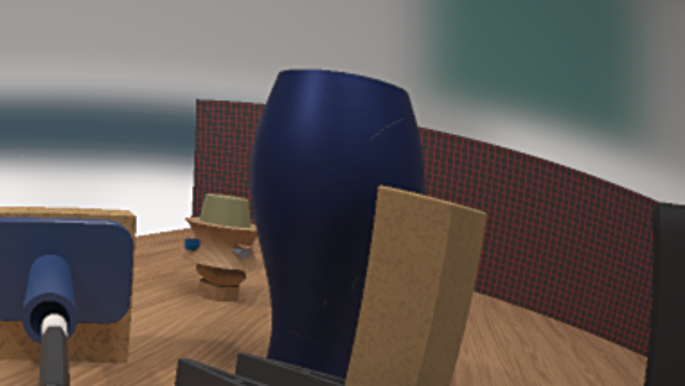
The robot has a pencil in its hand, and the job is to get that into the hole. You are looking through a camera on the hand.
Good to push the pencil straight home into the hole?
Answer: Yes. It's lined up and straight, so slide it straight in.
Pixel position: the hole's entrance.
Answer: [49, 319]
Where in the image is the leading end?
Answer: [54, 325]
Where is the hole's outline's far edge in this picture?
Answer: [49, 338]
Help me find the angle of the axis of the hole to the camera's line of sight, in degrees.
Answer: 17°
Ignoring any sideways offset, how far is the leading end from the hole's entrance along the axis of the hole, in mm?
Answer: 10.6 mm
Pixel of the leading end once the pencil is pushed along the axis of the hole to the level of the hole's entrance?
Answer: [54, 315]
